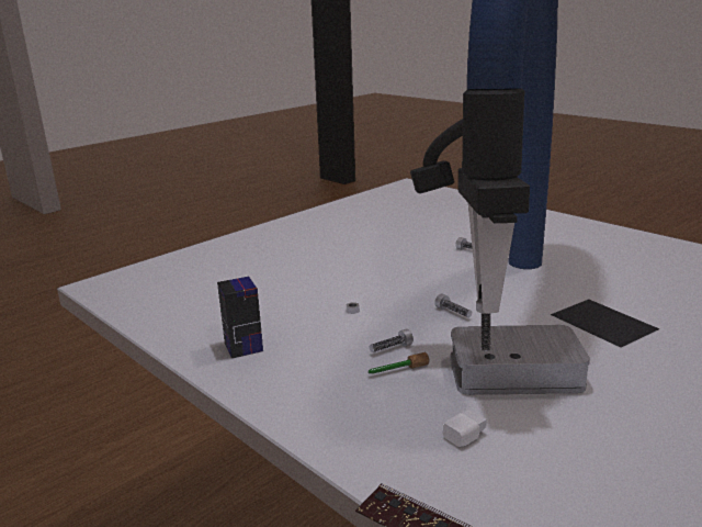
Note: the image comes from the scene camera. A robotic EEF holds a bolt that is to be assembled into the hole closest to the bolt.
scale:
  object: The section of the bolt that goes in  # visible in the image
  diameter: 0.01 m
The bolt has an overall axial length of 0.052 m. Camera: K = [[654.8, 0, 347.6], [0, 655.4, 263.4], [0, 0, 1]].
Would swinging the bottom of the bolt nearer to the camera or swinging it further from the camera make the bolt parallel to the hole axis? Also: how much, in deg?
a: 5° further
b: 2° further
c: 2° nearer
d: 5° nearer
a
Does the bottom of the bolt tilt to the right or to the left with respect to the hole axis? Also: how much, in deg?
Right, 3°
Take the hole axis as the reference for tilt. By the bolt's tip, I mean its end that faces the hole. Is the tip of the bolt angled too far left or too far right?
Too far right
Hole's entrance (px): x=489, y=356
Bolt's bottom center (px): x=485, y=349
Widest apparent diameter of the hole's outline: 11 px
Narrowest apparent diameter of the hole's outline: 6 px
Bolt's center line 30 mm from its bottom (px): x=485, y=321
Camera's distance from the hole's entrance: 68.4 cm
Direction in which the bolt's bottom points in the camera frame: [0.06, 0.95, 0.29]
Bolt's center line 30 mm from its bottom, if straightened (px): x=487, y=322
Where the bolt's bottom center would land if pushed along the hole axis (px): x=485, y=356
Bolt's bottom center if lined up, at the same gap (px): x=490, y=349
